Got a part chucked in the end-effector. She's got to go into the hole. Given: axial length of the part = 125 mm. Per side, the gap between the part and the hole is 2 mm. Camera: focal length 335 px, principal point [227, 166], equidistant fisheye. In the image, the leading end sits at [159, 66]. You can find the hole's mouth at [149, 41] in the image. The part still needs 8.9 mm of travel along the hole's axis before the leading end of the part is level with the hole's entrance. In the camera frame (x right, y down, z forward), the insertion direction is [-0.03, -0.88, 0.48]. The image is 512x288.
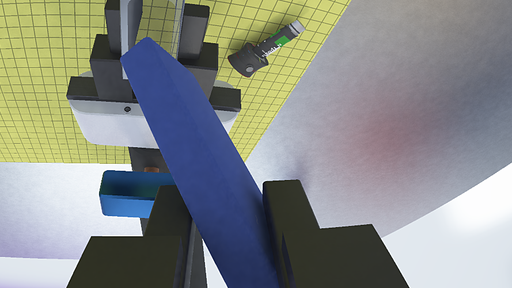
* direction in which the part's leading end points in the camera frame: [-0.46, -0.83, 0.32]

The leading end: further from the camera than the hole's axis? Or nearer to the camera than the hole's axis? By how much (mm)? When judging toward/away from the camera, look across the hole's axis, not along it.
5.3 mm further

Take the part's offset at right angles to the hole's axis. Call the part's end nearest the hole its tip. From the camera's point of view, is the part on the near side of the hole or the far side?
The far side.
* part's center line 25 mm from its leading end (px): [183, 112]

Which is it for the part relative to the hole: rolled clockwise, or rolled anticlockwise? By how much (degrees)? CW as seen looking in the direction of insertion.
37° anticlockwise
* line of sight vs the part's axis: 51°

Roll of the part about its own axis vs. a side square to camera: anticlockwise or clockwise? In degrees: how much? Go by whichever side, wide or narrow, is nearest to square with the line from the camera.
16° anticlockwise
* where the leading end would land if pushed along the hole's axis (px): [161, 52]

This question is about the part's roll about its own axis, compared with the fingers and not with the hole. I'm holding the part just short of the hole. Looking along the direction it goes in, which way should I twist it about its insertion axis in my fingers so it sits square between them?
Clockwise

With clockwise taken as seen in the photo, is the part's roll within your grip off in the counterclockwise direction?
Yes
